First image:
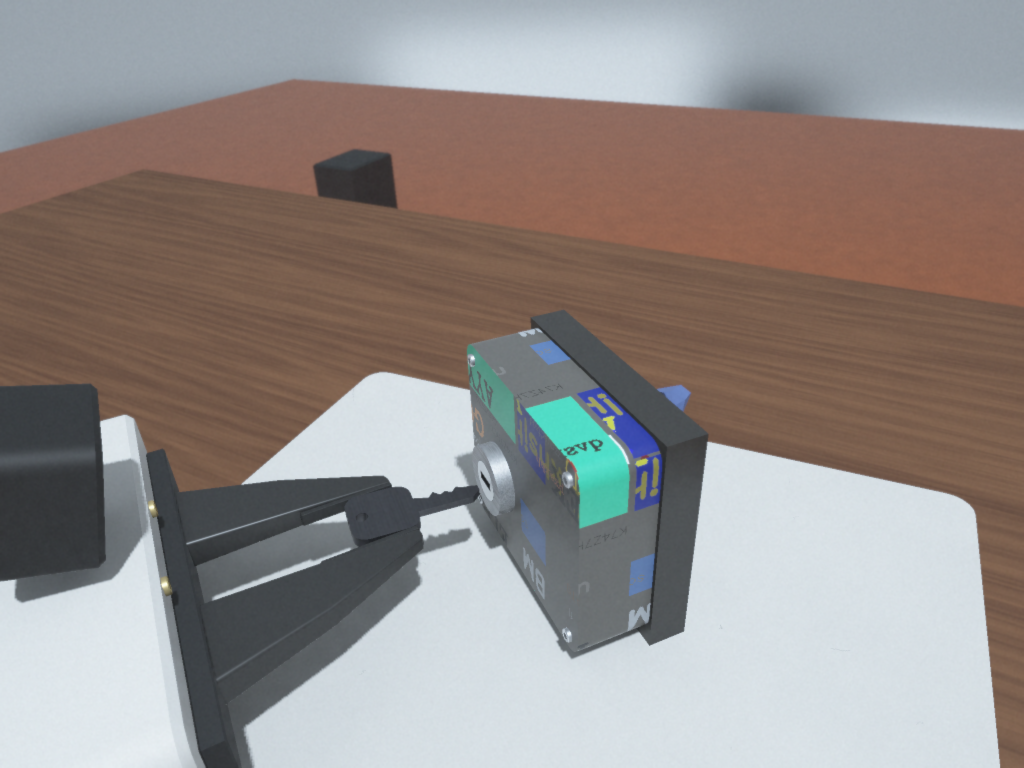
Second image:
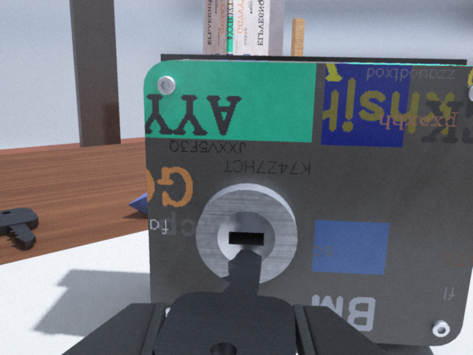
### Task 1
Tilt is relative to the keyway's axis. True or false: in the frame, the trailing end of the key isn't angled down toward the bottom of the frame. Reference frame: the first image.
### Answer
True

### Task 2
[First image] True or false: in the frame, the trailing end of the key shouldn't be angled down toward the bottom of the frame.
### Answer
False

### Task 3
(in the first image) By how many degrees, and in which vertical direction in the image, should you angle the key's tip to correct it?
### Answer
2° up

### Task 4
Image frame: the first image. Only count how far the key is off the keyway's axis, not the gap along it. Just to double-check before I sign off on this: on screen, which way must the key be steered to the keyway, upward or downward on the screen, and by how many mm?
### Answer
Upward, 2.2 mm

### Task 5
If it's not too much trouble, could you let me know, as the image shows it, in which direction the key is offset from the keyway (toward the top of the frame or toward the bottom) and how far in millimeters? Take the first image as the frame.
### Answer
Toward the bottom of the frame, 2.2 mm

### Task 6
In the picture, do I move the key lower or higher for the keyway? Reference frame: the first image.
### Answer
Move it higher in the picture.

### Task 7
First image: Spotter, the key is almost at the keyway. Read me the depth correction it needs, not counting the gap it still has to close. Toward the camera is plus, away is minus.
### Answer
+1.8 mm
